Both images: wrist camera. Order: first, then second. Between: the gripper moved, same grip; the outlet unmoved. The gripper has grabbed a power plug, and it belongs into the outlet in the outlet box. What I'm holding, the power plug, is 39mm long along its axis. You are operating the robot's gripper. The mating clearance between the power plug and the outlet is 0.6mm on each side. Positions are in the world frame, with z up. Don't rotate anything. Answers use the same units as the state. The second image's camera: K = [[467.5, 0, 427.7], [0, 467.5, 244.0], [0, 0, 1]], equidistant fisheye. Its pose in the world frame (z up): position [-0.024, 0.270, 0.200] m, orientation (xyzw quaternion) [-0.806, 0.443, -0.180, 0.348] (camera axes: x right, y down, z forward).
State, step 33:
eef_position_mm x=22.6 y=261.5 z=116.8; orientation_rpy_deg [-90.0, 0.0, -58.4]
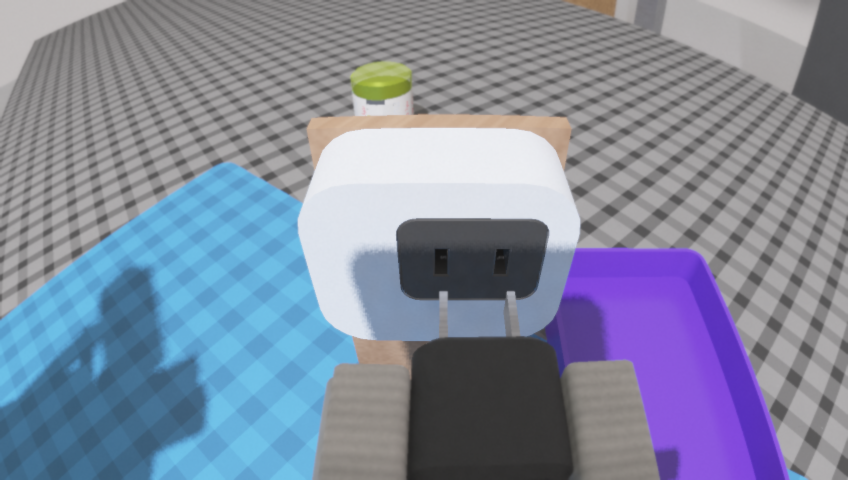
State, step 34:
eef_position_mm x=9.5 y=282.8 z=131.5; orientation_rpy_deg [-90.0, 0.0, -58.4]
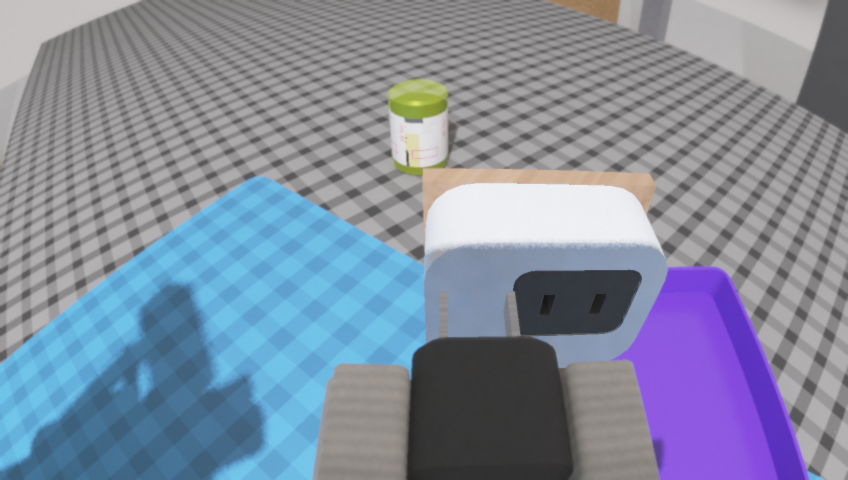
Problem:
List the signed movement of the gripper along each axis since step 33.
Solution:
x=-13.1 y=21.3 z=14.7
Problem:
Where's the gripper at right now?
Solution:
x=9.5 y=282.8 z=131.5
